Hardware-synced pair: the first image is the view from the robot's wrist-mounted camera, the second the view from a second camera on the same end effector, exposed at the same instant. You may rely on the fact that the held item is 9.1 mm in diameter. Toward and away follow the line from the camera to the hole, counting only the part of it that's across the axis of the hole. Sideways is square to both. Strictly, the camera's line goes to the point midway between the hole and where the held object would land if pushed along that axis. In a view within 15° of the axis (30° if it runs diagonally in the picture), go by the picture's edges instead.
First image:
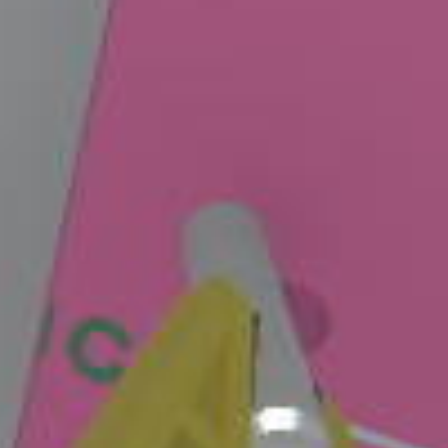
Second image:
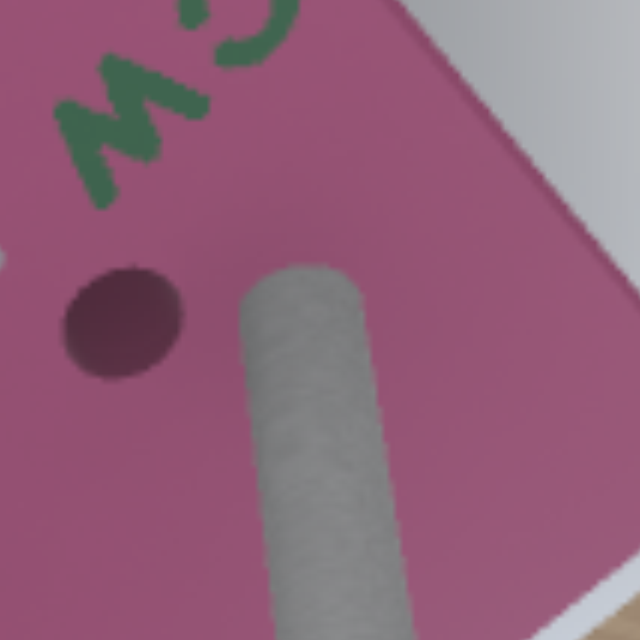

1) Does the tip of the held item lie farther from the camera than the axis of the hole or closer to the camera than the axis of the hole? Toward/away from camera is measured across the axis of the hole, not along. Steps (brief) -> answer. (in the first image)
The first image: tip at (220, 234), hole at (291, 320)
The second image: tip at (298, 296), hole at (123, 324)
Let g be the gap along the axis, d the offset away from the first image's camera, and s the offset to the right in the first image
s ≈ -11.8 mm
In the first image it looks -5.2 mm out along the axis: 0.45 g + 0.89 d + 0.06 s = -5.2
In the second image it looks 4.3 mm out along the axis: 0.57 g - 0.82 d + 0.08 s = 4.3
Solving: g = 1.1 mm, d = -5.6 mm
Answer: Closer
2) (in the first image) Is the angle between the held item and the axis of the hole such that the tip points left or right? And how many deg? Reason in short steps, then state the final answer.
Tip at (220, 234)
30 mm back along its center line: (252, 353)
If it were straight, that would be at (148, 346)
The difference has a component of 94.1 px right
At about 10.32 px/mm, that's 94.1 / 10.32 = 9.1 mm
Its tail end leans asin(9.1 / 30) = 18° that way, so its tip points left
Answer: Left, 18°
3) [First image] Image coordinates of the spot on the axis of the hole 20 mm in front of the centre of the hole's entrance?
(253, 397)
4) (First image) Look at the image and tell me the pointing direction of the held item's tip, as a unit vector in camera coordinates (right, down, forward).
[-0.13, -0.52, 0.84]
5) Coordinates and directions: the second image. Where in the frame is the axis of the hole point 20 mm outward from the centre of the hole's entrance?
(203, 478)
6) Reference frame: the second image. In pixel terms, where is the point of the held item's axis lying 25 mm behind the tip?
(335, 570)
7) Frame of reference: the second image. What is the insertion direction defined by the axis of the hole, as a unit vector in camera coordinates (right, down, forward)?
[-0.25, -0.66, 0.70]
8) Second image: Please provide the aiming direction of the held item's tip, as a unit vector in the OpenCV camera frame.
[-0.05, -0.86, 0.51]
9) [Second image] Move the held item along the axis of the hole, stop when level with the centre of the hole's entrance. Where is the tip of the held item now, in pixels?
(292, 288)
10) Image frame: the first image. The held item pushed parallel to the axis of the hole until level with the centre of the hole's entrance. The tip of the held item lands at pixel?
(223, 230)
